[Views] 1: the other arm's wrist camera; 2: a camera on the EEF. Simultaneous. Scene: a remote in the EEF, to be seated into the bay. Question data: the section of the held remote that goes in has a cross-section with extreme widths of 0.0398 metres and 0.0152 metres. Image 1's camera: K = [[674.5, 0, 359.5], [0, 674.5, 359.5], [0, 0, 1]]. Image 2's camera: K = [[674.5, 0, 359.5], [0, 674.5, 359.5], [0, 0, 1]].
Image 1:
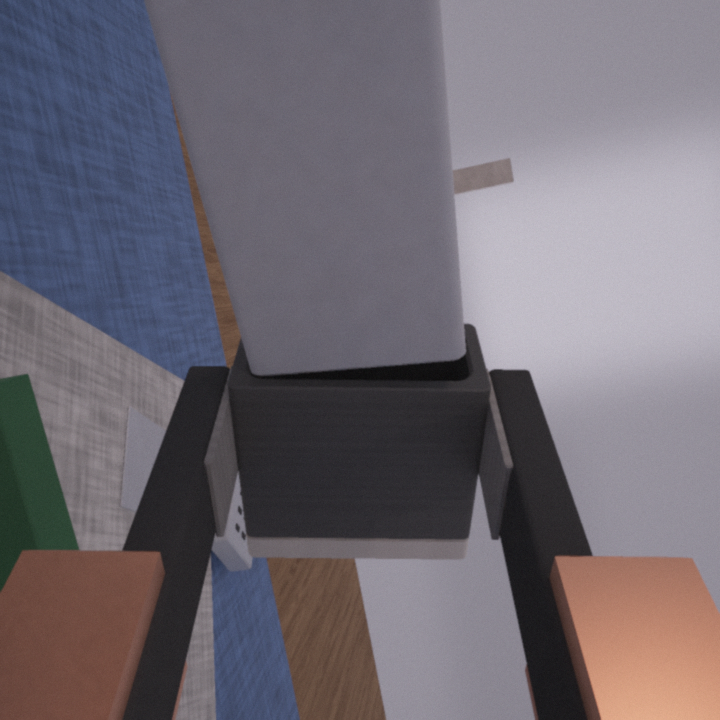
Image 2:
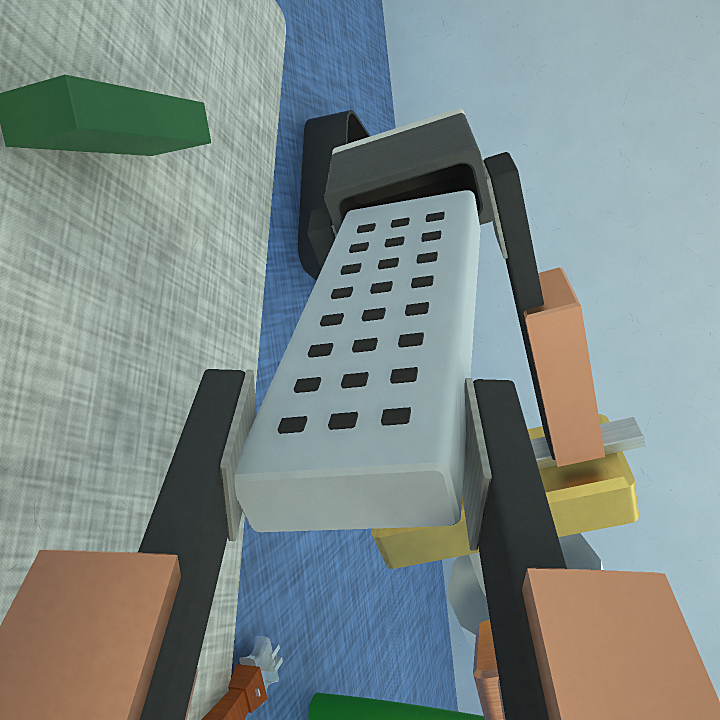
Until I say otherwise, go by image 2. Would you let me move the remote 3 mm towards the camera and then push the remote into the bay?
No. Tilt the remote's back end 8.9° right, pivoting on its tip. Twist it 3.7° counterclockwise, as seen from its back end. Then make that move, and push it straight in.

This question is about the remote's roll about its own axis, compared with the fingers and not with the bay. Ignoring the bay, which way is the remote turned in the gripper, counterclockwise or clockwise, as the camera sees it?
It's turned counterclockwise in the gripper.

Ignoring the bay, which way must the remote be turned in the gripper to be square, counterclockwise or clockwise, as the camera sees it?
It must be turned clockwise in the gripper.
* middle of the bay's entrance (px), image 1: [359, 352]
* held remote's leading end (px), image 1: [358, 348]
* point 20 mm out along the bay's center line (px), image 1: [360, 259]
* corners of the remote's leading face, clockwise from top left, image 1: [268, 338], [457, 321], [461, 359], [255, 376]
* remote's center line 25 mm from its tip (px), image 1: [337, 225]
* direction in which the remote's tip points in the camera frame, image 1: [0.15, 0.82, 0.55]
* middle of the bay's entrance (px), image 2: [409, 208]
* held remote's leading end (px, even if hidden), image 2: [412, 222]
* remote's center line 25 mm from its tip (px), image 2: [402, 260]
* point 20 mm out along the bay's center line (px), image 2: [412, 234]
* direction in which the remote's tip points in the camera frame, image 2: [0.17, -0.59, 0.79]
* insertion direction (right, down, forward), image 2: [0.02, -0.56, 0.83]
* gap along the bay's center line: 3 mm
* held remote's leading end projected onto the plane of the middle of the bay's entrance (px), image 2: [412, 218]
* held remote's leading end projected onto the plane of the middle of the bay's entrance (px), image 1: [358, 362]

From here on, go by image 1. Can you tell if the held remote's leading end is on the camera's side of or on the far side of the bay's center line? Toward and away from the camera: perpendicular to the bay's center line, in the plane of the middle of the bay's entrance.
camera's side

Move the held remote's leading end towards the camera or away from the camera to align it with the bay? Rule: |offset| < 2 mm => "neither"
away

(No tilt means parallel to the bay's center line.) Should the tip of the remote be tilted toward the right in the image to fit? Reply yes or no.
no

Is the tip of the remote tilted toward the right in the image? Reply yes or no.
yes
